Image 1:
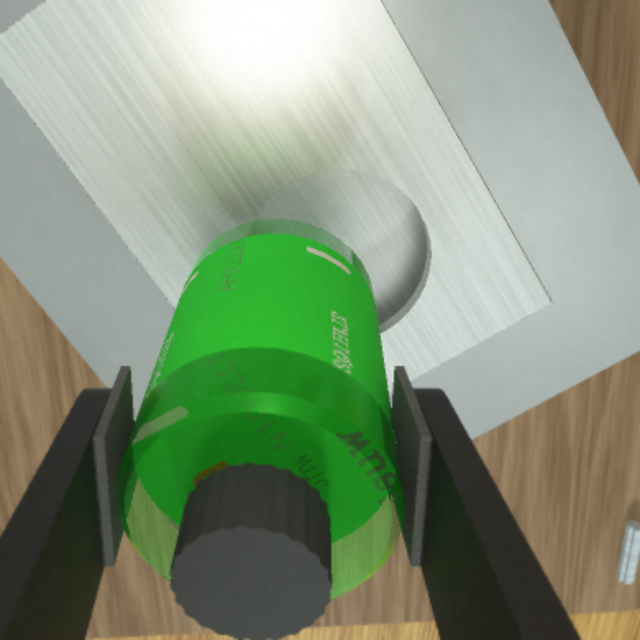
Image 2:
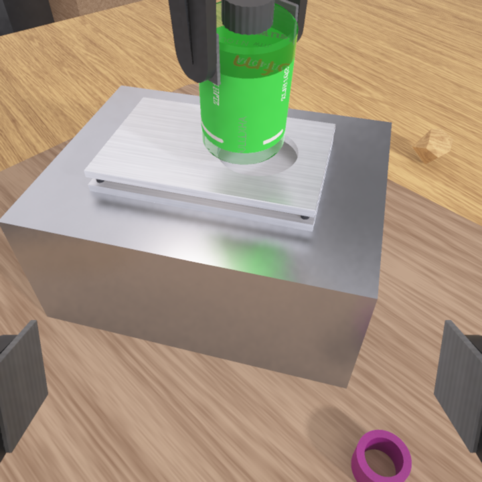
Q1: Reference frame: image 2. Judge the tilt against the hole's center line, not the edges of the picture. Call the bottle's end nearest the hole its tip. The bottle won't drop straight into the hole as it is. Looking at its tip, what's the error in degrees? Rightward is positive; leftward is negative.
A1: -1.6°
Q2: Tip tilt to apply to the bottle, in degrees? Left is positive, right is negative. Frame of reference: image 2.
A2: -1.6°
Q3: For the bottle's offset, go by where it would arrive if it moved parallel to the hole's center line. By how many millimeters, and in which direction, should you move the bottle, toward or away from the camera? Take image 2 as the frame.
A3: 14.0 mm away from the camera
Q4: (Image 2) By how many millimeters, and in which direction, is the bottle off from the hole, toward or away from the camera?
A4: 14.0 mm toward the camera
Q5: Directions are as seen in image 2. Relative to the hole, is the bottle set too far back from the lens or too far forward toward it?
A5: Too far forward toward the lens, 14.0 mm.
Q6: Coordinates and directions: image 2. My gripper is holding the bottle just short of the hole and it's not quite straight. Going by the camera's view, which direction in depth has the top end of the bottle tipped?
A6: Toward the camera
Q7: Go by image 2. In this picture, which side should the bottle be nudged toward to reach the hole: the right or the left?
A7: It should be nudged toward the right.
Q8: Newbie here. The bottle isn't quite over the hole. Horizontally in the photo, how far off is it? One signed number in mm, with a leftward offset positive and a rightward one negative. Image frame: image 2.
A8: +8.6 mm
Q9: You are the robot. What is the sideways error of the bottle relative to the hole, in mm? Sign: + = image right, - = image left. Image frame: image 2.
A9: -8.6 mm
